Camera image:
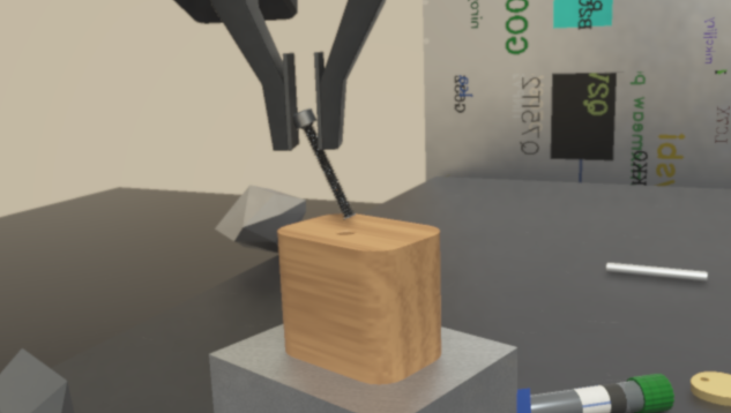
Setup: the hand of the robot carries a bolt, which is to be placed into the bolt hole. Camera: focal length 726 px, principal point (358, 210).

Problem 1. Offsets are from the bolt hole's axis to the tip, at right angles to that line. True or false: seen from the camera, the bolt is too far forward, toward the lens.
False
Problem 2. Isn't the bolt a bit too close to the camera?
No
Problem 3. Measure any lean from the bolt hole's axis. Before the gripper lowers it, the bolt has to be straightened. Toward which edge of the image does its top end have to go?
Right
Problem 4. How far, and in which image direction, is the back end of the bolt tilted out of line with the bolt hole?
22° to the left
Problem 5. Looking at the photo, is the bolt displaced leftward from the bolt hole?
No
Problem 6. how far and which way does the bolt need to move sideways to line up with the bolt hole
1 mm left
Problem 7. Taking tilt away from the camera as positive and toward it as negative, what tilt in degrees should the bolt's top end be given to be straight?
-9°
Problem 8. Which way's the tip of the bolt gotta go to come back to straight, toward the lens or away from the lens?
Away
